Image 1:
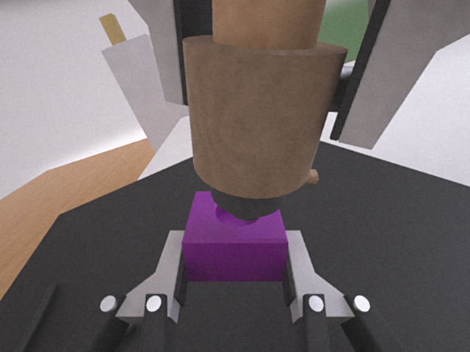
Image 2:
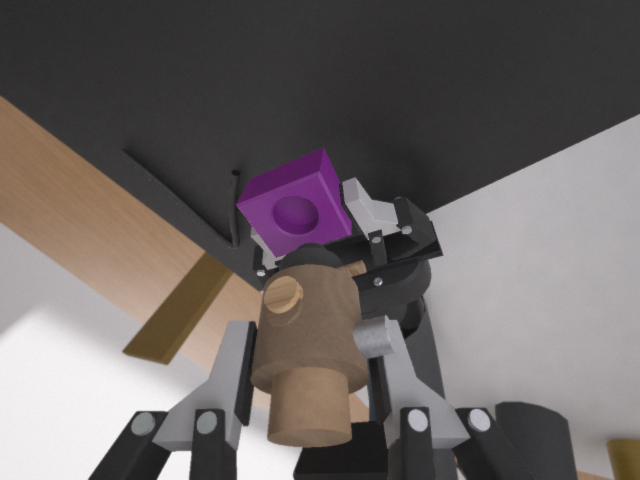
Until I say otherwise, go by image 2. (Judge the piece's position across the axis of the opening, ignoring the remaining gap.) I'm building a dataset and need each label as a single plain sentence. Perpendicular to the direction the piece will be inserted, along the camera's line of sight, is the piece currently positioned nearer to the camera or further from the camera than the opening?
It is positioned further from the camera.
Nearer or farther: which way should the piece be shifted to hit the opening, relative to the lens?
Nearer
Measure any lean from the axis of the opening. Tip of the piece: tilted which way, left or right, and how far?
6.3° to the left
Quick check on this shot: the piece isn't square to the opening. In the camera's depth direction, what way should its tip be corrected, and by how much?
Away from the camera, 4.5°
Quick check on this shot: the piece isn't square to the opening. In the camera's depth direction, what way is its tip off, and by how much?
Toward the camera, 4.5°
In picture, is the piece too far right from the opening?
Yes
